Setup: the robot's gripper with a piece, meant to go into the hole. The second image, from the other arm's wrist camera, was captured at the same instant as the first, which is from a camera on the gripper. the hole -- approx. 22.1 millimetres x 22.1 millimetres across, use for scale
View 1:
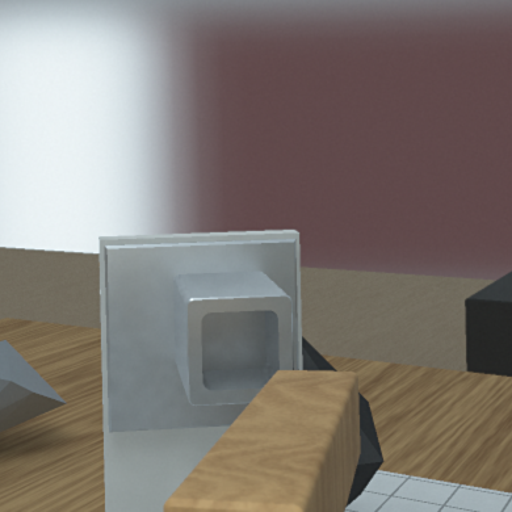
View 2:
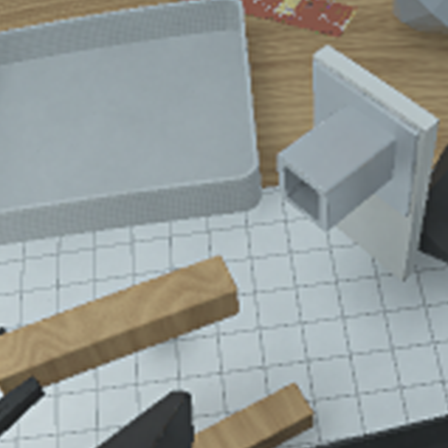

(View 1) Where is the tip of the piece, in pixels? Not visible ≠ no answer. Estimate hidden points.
(317, 412)
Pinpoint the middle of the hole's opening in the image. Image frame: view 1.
(240, 350)
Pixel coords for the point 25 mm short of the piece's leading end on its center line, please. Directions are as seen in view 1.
(304, 438)
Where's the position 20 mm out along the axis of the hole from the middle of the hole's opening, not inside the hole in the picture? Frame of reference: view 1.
(252, 368)
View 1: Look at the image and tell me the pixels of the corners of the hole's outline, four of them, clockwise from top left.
(201, 313), (278, 309), (279, 387), (202, 391)
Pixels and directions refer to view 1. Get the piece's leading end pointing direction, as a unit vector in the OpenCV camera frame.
[0.24, 0.08, 0.97]
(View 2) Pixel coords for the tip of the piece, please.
(230, 284)
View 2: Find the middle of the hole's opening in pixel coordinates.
(301, 194)
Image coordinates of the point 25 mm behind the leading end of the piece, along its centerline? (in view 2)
(173, 305)
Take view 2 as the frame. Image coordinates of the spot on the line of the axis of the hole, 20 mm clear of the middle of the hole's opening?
(268, 221)
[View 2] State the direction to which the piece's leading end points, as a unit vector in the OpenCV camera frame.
[0.89, -0.35, 0.29]
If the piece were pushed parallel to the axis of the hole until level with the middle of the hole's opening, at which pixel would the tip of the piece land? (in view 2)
(318, 211)
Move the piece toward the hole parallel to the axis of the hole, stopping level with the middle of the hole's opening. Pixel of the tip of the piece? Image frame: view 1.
(276, 358)
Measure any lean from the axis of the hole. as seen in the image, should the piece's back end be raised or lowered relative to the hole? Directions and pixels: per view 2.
it should be lowered.
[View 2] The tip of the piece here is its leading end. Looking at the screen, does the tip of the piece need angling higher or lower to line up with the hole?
Higher
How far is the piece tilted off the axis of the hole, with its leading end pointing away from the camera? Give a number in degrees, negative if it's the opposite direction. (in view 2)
-5
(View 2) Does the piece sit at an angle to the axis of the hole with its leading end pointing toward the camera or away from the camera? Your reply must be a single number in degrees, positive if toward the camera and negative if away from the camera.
5
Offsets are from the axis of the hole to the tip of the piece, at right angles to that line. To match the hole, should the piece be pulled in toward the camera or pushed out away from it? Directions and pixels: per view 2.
Pushed out
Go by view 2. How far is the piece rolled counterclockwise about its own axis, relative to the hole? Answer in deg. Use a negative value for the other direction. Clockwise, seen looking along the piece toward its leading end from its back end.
0
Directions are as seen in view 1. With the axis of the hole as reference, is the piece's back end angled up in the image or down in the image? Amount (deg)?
up, 4°
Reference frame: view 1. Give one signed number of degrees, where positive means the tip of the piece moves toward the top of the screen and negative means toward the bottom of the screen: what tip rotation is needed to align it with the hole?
4
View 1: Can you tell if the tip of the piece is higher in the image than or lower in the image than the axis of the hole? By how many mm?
lower, 2.7 mm
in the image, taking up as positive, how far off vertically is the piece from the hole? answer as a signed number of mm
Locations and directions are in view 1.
-2.7 mm
